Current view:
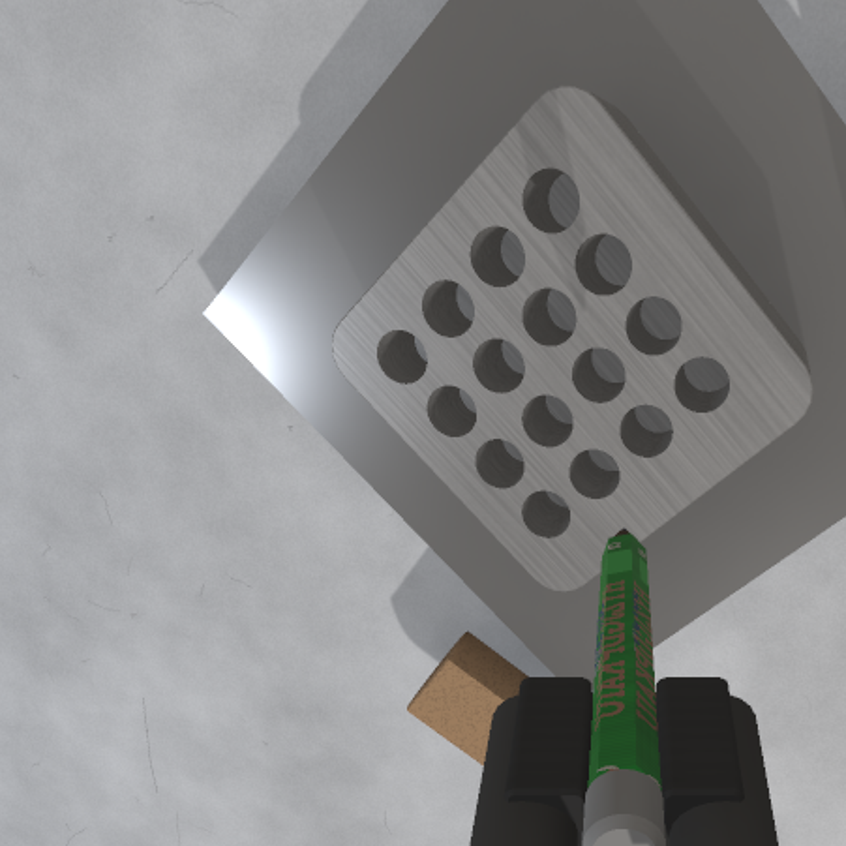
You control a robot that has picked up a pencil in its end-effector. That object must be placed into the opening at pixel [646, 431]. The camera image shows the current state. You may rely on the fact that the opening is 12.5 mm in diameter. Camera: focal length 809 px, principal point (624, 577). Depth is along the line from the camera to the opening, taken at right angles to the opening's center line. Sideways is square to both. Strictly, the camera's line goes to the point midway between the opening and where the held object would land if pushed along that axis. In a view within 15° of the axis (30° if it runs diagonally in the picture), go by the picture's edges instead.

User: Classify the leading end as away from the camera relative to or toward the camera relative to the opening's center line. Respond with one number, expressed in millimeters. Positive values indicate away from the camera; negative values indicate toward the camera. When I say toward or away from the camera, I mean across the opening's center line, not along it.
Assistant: 11.2
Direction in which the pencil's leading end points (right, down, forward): [0.00, -0.42, 0.91]
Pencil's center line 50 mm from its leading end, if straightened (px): (568, 652)
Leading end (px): (624, 529)
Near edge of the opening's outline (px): (657, 407)
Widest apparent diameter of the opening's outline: 54 px
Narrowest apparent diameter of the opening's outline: 52 px
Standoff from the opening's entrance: 31.1 mm
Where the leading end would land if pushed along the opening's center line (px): (645, 481)
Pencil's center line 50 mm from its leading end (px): (624, 651)

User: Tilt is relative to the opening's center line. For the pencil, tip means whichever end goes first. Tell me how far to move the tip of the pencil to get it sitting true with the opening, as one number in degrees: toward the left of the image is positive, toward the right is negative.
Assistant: -8°

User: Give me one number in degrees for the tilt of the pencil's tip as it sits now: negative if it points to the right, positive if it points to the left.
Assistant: +8°

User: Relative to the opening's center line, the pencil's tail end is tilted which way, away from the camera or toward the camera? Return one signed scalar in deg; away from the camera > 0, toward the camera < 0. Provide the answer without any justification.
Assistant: -5

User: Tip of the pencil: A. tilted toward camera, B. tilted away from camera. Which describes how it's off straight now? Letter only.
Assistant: B
